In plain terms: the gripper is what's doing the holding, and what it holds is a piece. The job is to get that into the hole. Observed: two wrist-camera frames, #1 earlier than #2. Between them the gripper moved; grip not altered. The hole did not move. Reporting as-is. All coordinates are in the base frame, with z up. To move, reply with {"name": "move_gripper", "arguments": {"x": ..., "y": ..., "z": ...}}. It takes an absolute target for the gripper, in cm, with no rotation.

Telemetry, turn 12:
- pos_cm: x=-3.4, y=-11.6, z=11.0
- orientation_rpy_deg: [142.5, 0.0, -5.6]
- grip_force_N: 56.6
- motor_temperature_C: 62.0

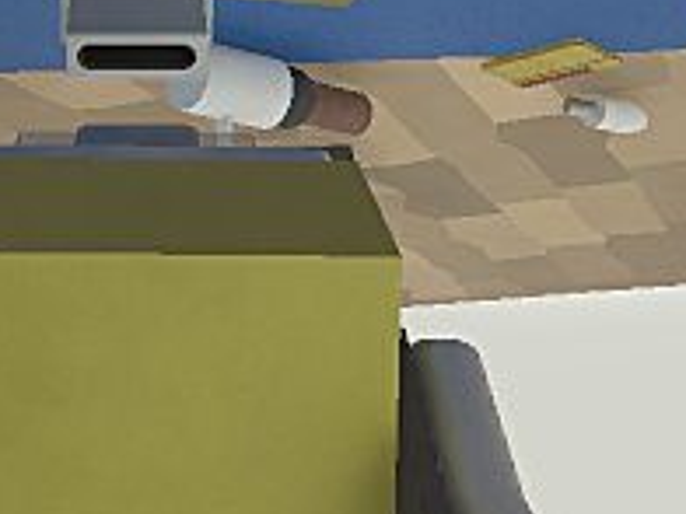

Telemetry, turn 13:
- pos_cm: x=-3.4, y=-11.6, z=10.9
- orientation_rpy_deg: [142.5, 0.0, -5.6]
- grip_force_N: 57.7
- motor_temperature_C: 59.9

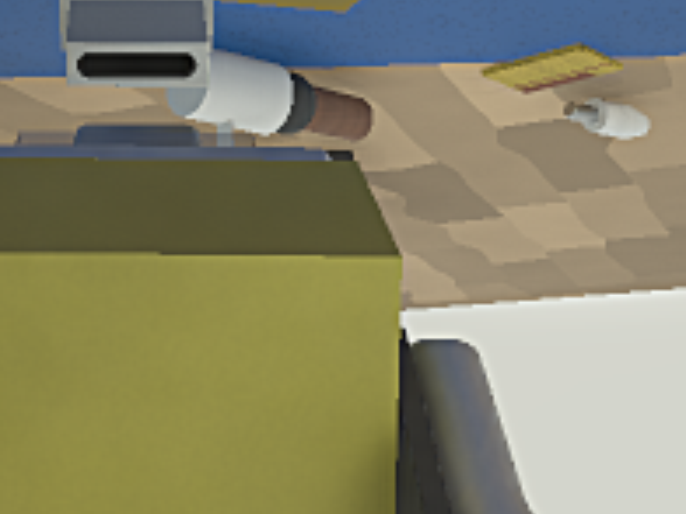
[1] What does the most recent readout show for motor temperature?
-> 59.9 C
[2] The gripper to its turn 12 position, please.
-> {"name": "move_gripper", "arguments": {"x": -3.4, "y": -11.6, "z": 11.0}}
